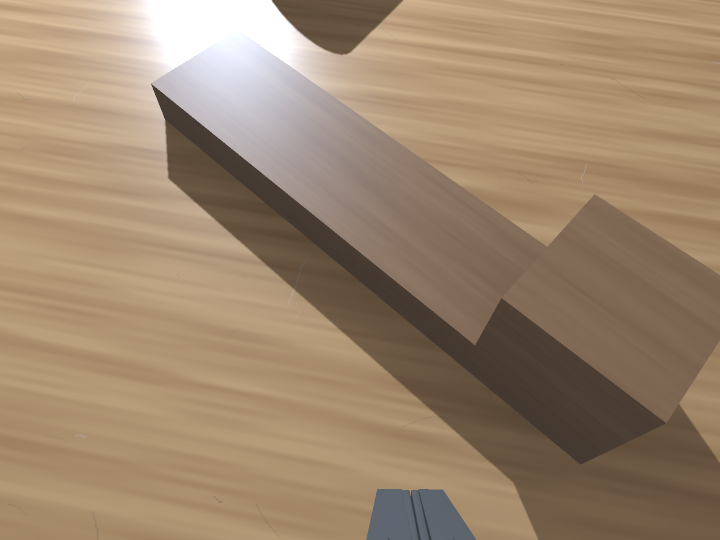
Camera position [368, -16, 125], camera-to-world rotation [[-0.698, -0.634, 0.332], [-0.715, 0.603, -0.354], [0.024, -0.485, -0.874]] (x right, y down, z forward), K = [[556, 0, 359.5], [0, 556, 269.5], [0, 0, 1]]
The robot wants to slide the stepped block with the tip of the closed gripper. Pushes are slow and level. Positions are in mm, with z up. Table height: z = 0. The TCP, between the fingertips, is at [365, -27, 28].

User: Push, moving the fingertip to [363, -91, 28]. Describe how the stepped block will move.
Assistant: It slides, and turns counterclockwise by about 20° (seen from above).
